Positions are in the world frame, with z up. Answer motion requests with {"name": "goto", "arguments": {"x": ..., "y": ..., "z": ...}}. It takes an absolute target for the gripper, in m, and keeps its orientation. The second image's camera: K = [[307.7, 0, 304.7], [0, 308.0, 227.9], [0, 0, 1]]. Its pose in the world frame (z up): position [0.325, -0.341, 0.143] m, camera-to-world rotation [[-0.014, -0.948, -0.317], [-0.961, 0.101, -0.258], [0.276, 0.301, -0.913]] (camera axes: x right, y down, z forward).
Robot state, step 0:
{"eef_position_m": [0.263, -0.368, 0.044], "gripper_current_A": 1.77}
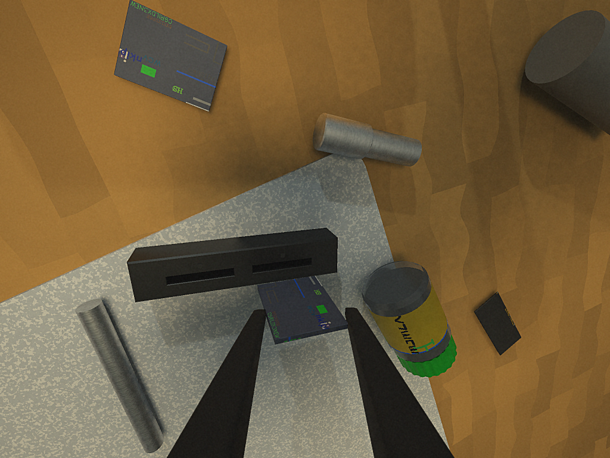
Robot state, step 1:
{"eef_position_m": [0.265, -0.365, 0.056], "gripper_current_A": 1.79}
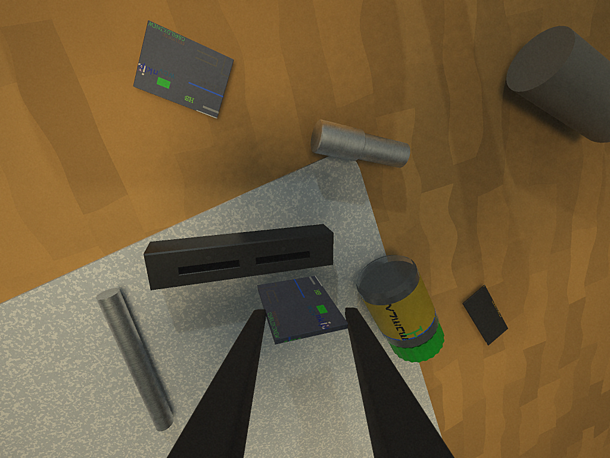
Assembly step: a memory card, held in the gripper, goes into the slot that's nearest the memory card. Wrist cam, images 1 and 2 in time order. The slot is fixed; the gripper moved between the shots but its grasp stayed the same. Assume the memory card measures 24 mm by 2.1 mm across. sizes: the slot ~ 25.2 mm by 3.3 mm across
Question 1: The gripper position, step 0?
[0.263, -0.368, 0.044]
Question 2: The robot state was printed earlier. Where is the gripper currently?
[0.265, -0.365, 0.056]
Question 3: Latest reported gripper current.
1.79 A
